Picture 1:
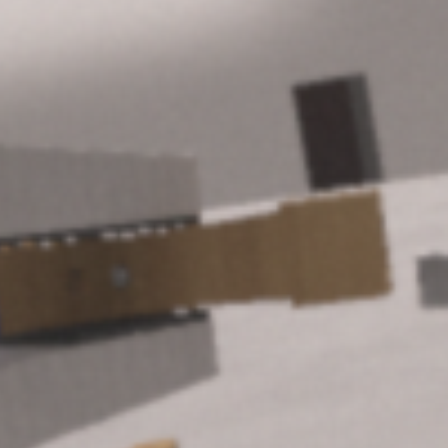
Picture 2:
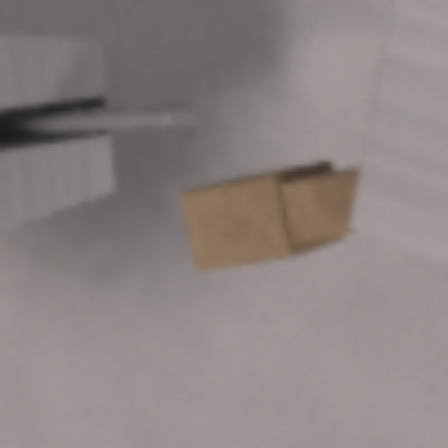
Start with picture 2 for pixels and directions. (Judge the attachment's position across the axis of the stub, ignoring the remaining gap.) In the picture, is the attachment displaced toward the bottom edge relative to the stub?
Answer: Yes

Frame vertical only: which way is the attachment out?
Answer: Toward the bottom

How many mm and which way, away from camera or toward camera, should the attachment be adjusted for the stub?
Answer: 2.5 mm away from the camera.

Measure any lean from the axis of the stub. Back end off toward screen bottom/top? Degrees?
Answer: Toward screen top, 8.2°

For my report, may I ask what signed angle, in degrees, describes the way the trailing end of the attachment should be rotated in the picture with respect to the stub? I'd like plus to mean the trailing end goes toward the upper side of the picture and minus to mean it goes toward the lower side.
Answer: -8.2°
